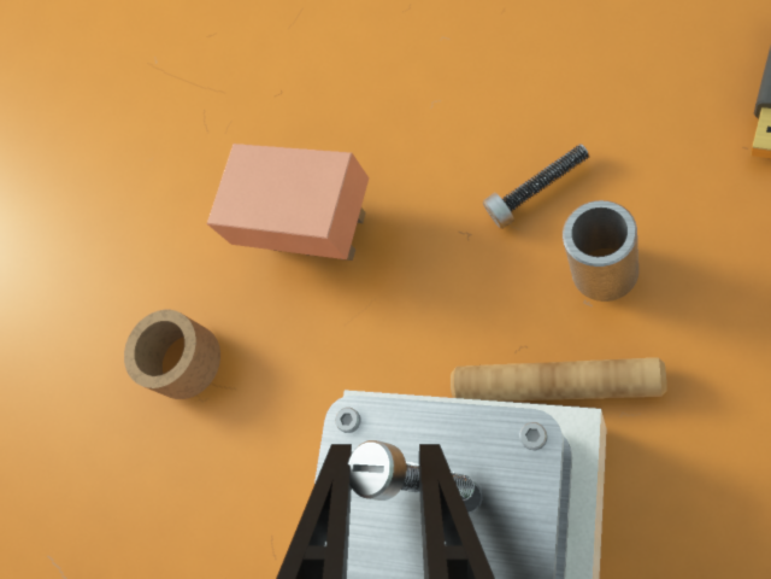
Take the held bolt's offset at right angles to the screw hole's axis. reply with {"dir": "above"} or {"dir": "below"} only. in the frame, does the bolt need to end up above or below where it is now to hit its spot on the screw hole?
{"dir": "below"}

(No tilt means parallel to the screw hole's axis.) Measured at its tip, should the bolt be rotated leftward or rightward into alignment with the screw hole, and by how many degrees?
Leftward, 18.2°

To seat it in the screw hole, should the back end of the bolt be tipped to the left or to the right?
right
